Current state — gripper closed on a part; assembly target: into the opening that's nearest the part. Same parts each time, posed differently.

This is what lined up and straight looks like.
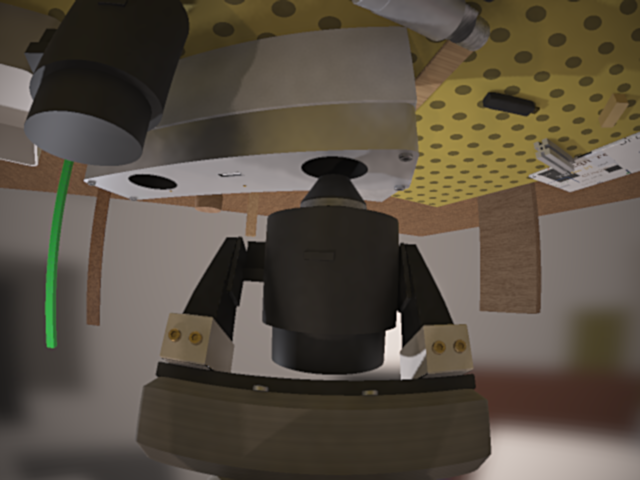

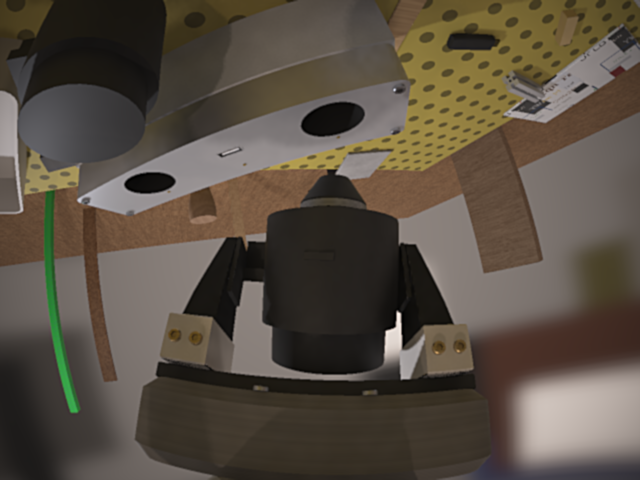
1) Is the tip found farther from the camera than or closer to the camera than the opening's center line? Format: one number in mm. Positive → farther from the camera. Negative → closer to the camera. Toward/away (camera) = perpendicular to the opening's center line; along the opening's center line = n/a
5
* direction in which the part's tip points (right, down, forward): [0.04, -0.99, 0.14]
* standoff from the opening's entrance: 28 mm

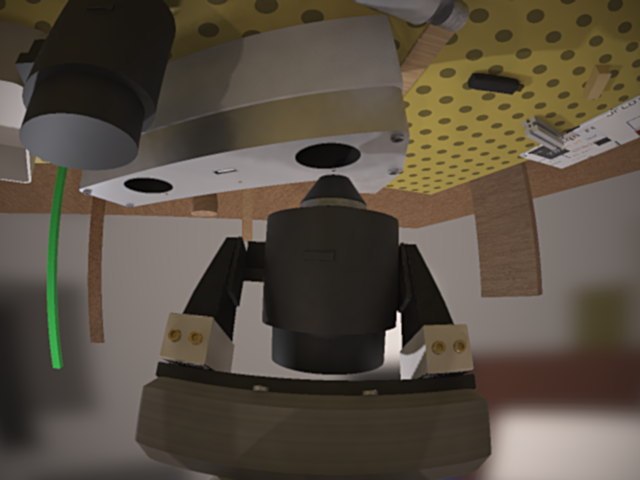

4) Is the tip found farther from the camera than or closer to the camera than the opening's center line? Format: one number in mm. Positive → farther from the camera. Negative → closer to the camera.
0
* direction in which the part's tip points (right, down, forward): [0.04, -0.99, 0.14]
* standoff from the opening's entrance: 11 mm

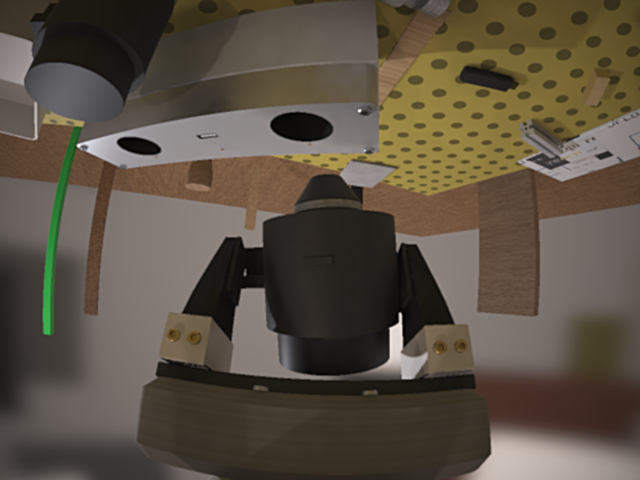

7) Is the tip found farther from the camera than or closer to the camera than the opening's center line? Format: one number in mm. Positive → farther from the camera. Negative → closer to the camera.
-2
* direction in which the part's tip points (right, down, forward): [-0.05, -0.99, 0.09]
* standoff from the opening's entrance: 26 mm

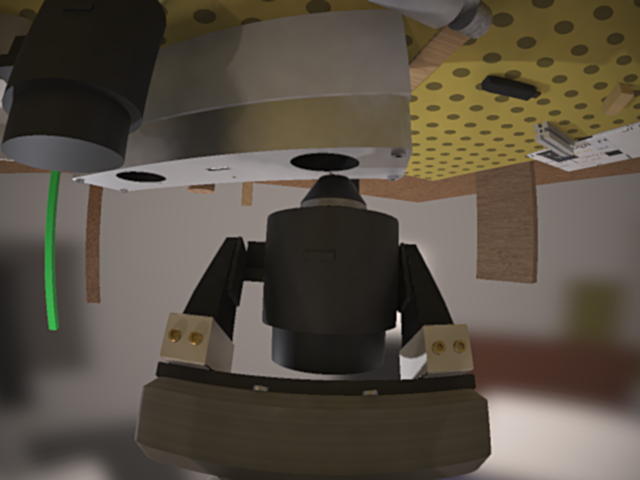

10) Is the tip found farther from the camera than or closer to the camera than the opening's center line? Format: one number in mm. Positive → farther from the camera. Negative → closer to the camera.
5
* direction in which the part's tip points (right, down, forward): [0.04, -0.99, 0.14]
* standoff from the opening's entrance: 6 mm
